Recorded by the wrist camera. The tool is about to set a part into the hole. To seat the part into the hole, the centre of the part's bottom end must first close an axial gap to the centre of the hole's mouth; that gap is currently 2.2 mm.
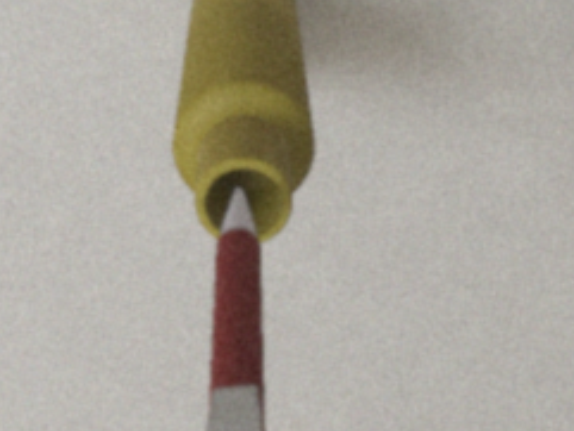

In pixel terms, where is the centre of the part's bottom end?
(239, 191)
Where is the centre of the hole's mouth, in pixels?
(243, 204)
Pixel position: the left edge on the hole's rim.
(203, 204)
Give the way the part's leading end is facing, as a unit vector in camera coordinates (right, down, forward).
[0.00, -0.45, 0.89]
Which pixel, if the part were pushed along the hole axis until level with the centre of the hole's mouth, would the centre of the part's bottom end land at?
(239, 186)
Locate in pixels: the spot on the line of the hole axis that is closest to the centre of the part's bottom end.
(243, 209)
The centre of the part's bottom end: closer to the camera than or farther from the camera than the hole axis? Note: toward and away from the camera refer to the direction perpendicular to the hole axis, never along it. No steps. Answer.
Closer
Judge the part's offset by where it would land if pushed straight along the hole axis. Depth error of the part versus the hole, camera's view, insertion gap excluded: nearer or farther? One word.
nearer
